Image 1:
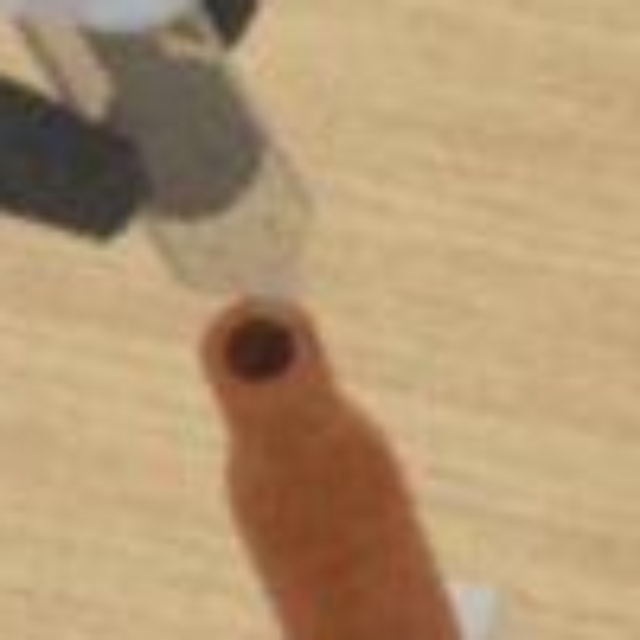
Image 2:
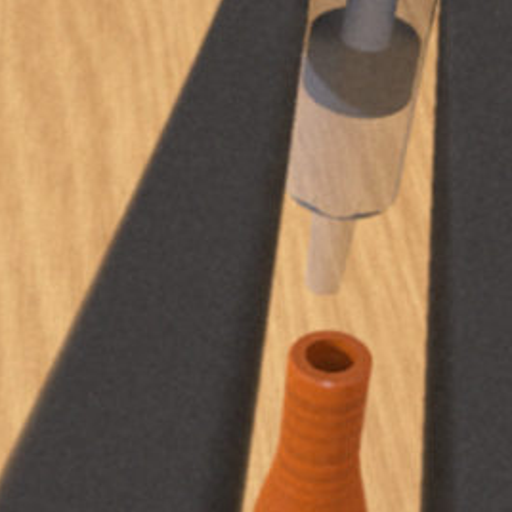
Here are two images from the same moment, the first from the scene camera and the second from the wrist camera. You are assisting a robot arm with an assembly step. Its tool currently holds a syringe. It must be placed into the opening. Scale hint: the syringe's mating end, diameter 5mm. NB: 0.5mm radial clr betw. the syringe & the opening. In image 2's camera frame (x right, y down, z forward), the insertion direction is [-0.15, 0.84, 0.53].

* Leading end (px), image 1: [280, 299]
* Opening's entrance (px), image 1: [259, 348]
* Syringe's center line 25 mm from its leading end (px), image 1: [201, 170]
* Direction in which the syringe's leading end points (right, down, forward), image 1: [0.31, 0.43, 0.85]
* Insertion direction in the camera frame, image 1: [0.22, 0.43, 0.87]
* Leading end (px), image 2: [323, 283]
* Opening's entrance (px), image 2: [330, 355]
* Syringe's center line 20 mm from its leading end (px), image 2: [347, 145]
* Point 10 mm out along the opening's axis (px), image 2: [339, 288]
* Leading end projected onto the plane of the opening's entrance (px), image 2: [316, 339]
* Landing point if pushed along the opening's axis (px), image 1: [296, 342]
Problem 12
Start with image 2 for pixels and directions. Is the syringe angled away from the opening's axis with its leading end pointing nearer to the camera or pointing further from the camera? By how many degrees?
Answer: 4 degrees further
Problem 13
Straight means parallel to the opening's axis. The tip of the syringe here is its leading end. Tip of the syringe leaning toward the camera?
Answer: No
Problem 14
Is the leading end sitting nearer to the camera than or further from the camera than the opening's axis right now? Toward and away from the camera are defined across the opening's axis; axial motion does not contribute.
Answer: Further
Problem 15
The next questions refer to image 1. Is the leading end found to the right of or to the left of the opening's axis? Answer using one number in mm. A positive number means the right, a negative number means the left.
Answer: 3.0
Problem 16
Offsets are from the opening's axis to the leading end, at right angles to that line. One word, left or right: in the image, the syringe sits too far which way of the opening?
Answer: right
